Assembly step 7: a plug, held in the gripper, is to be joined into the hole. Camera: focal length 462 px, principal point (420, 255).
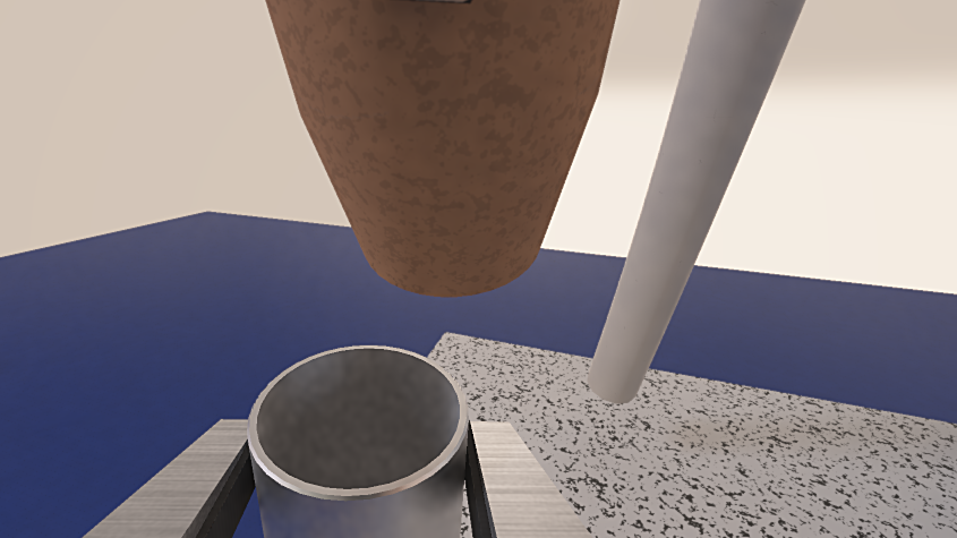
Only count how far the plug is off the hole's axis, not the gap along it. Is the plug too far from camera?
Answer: No
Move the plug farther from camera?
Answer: Yes
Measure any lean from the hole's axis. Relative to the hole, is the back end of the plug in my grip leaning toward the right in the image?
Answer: No
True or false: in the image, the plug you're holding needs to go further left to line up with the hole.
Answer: True
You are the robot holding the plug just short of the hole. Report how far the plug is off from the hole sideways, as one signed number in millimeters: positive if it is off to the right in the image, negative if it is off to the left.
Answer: +13.7 mm
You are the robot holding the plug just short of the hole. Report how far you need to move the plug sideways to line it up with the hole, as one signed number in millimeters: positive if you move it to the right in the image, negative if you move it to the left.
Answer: -13.7 mm
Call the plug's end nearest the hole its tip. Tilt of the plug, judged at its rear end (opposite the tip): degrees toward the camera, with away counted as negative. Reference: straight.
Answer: 18.0°
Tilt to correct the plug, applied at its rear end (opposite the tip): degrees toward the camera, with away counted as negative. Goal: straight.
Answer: -18.0°
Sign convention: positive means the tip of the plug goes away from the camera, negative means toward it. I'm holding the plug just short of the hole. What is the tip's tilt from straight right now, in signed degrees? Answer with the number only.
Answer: 18.0
